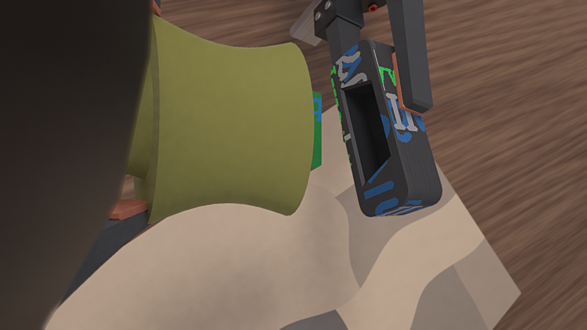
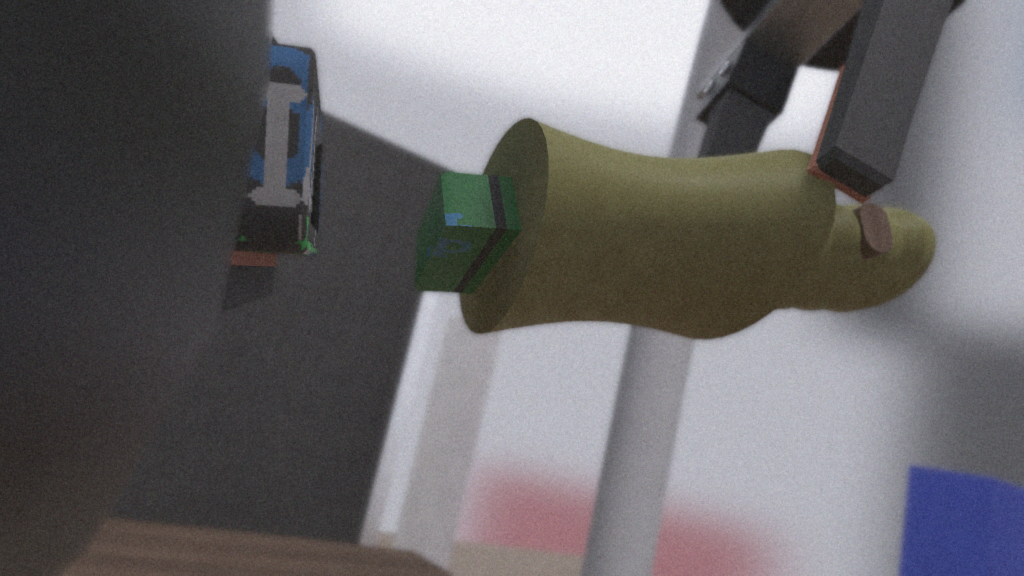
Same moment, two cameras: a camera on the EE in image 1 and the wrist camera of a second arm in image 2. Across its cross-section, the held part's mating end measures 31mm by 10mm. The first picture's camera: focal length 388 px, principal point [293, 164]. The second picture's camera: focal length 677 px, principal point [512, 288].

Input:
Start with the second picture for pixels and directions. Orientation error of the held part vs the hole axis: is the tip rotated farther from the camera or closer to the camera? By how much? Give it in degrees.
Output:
1.5 deg closer
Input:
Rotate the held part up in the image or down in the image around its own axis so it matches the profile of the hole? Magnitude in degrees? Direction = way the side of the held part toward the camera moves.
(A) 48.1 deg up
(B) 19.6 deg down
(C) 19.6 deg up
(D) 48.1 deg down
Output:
B
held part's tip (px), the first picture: [313, 131]
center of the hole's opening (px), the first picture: [364, 126]
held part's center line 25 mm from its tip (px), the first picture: [246, 126]
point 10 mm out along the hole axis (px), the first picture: [342, 123]
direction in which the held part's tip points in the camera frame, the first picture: [0.83, 0.01, 0.56]
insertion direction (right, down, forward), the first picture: [0.84, 0.03, 0.55]
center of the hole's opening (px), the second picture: [317, 178]
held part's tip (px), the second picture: [428, 233]
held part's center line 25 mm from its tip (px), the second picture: [574, 242]
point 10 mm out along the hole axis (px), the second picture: [383, 184]
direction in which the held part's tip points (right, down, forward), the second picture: [-0.96, -0.04, -0.28]
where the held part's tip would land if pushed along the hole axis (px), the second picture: [315, 225]
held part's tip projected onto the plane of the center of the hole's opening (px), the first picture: [351, 135]
